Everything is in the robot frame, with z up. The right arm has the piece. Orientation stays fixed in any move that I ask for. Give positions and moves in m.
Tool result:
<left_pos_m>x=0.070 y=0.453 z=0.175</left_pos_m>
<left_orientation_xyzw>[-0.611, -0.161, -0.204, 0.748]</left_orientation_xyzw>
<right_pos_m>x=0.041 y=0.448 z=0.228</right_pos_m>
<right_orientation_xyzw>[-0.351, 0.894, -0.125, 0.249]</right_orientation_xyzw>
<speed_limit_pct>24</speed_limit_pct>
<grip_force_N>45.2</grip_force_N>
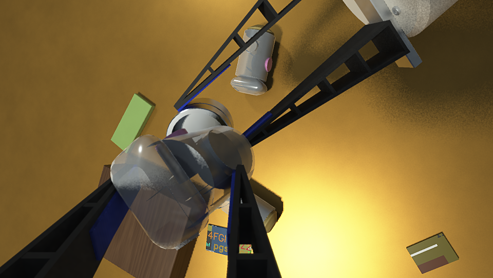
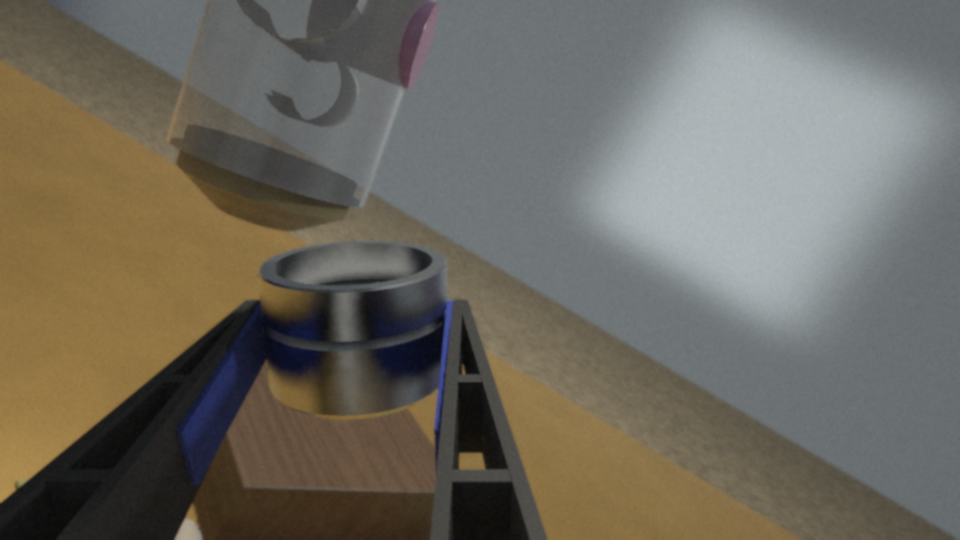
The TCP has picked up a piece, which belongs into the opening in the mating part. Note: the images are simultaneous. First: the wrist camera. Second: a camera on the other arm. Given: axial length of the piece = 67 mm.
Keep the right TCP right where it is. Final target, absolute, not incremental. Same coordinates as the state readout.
x=0.041 y=0.448 z=0.228
